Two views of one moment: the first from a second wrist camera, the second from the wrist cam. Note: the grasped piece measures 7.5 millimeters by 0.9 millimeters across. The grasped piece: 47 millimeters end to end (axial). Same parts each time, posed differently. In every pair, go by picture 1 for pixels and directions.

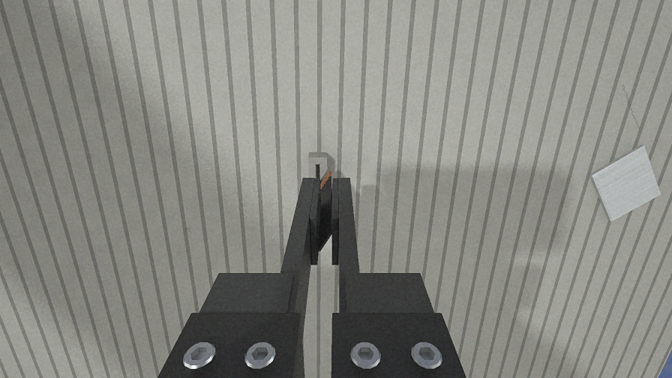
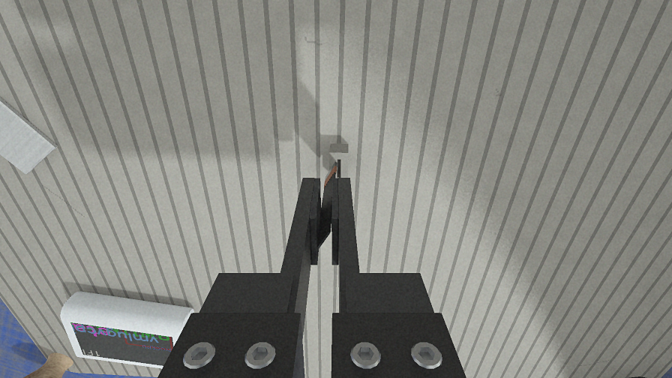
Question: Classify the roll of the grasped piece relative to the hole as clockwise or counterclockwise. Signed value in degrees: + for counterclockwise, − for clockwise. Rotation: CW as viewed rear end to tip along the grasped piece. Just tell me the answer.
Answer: -31
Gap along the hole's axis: 0.7 mm

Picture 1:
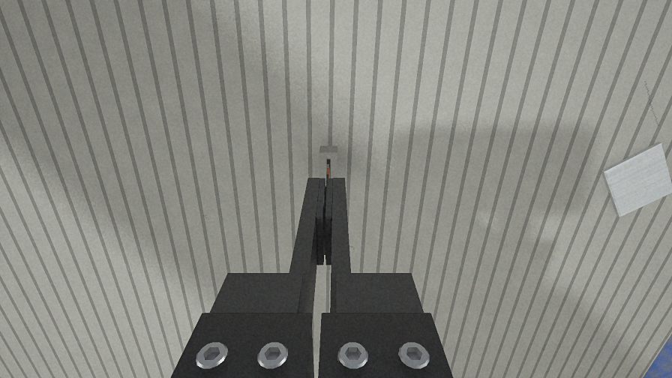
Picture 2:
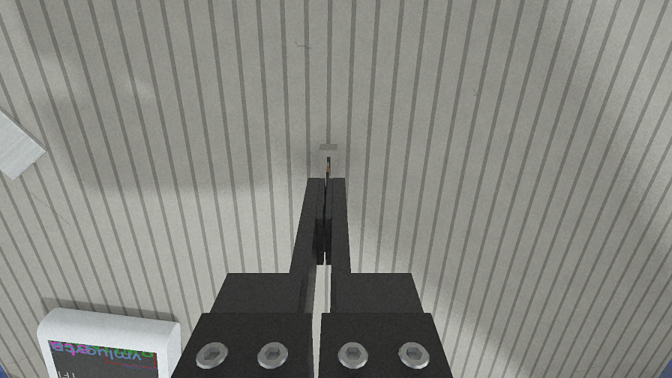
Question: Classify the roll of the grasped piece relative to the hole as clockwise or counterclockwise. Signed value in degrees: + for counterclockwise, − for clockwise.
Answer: 0
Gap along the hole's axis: 4.8 mm

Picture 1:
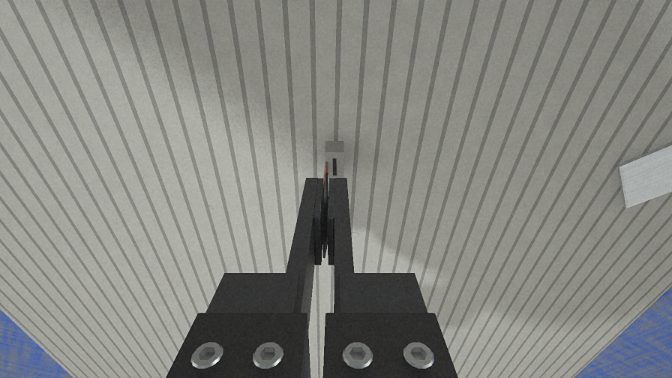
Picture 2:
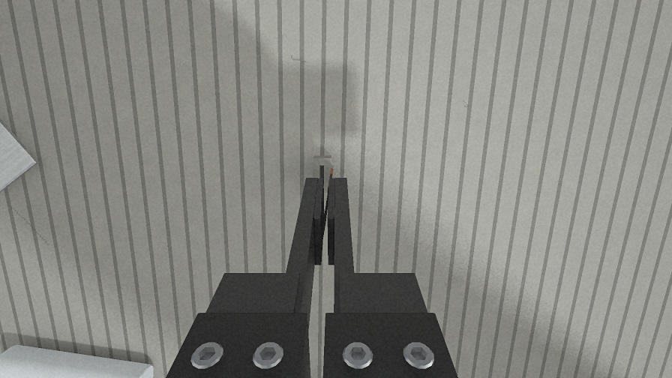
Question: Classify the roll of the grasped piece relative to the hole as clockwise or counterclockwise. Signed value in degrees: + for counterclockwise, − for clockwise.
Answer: -9
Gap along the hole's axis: 0.7 mm

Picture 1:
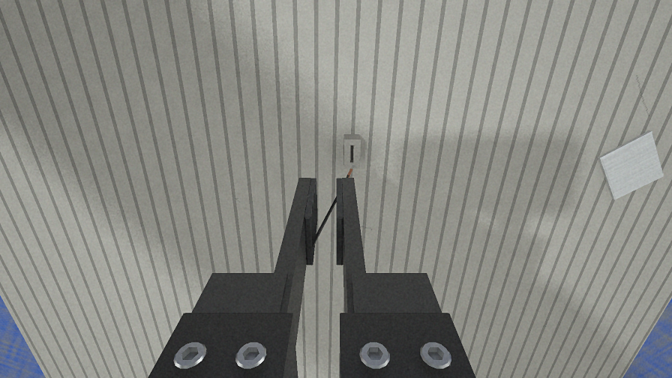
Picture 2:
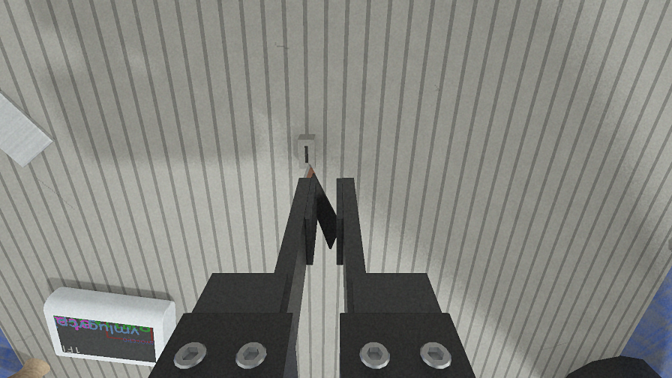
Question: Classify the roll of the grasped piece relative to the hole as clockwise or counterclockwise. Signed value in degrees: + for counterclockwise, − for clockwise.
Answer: -22
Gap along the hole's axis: 21.9 mm

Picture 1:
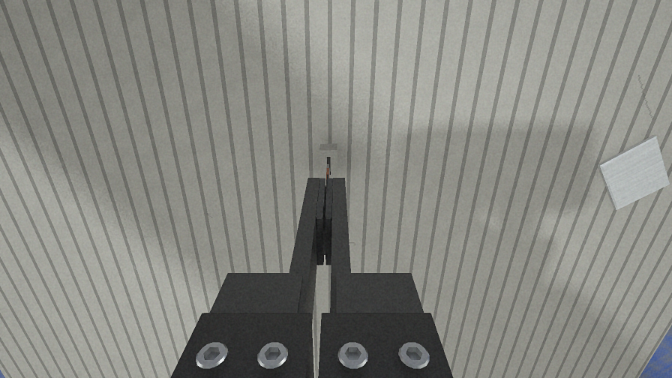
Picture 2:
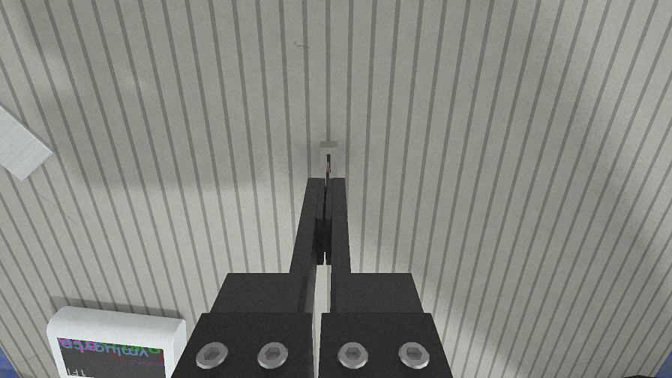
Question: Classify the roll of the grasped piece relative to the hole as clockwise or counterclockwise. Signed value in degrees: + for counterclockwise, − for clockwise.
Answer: -1
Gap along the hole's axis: 8.0 mm

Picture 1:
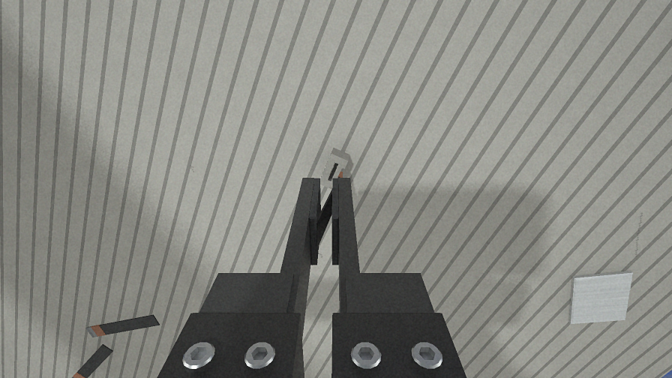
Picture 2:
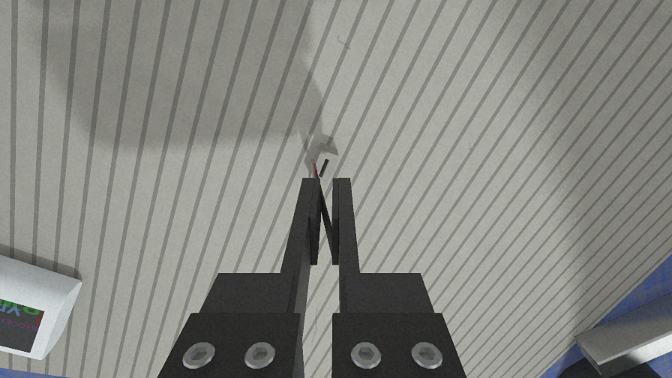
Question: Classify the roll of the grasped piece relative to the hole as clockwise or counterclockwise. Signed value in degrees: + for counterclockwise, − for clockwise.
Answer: 22
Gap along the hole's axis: 1.9 mm
